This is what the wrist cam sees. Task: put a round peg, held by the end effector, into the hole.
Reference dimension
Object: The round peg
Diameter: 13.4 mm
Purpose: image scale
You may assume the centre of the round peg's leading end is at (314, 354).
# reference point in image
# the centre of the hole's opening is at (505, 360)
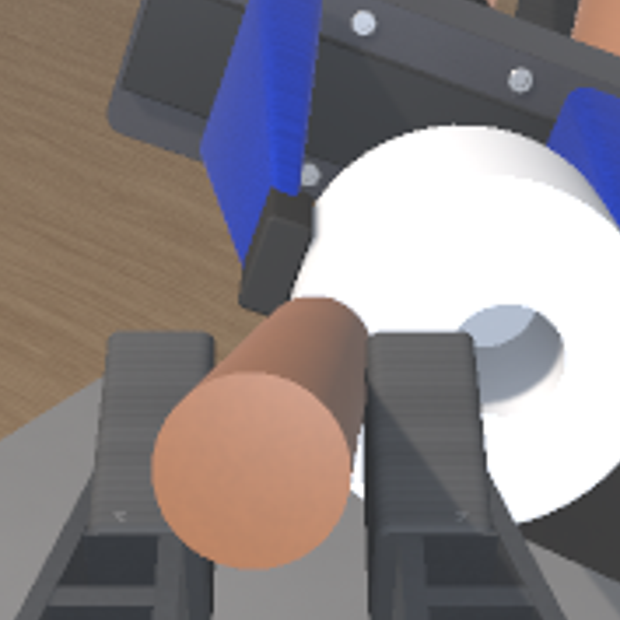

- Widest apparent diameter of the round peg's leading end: 118 px
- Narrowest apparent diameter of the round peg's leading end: 116 px
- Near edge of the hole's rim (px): (497, 305)
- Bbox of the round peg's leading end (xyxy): [255, 295, 373, 412]
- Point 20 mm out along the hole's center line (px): (525, 421)
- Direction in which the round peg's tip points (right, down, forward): [0.07, -0.14, 0.99]

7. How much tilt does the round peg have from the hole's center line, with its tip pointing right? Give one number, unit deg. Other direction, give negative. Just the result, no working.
1

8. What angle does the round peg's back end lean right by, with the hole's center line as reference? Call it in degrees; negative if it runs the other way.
-1

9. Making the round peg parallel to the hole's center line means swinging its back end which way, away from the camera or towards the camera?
Away

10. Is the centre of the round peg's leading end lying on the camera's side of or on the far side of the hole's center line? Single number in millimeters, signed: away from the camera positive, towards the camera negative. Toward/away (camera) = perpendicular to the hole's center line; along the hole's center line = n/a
-12.1
